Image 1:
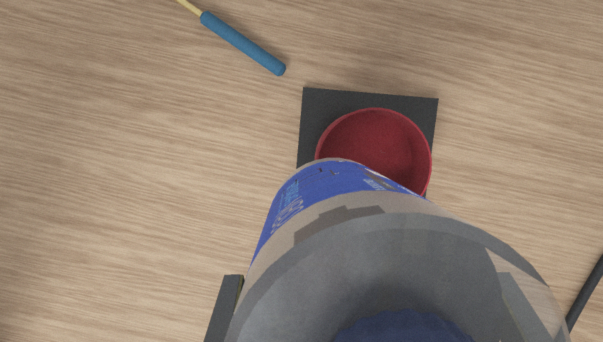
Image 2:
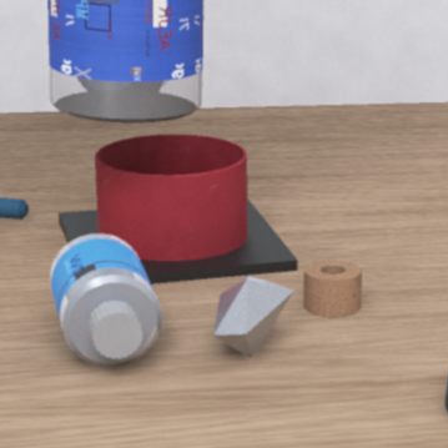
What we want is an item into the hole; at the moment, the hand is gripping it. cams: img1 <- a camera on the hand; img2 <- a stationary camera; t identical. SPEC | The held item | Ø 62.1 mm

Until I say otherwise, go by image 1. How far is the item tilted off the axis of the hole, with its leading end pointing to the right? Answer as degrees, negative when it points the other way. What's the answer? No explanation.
-2
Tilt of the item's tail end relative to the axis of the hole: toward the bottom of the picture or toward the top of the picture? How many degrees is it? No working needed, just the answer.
0°
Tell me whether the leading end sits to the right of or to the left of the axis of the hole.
left
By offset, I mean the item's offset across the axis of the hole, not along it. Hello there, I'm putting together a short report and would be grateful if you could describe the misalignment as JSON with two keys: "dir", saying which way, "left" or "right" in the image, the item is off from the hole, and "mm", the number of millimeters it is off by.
{"dir": "left", "mm": 25.1}
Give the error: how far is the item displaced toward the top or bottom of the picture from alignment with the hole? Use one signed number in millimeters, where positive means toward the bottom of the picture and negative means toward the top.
+23.2 mm
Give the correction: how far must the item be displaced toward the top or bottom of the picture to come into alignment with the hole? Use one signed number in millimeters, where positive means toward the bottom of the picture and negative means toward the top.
-23.2 mm
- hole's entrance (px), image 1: x=373, y=166
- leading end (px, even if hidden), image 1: x=332, y=219
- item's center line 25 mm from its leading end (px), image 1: x=338, y=235
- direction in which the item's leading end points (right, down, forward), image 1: [-0.01, -0.12, 0.99]
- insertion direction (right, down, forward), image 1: [0.03, -0.13, 0.99]
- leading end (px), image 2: x=126, y=105
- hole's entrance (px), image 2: x=171, y=153
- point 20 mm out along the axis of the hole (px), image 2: x=170, y=109
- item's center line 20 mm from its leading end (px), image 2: x=126, y=57
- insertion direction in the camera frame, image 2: [-0.03, 0.93, 0.37]
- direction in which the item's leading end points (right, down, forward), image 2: [-0.06, 0.94, 0.35]
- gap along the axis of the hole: 29.4 mm
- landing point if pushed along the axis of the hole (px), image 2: x=129, y=173
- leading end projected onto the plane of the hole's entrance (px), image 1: x=329, y=206
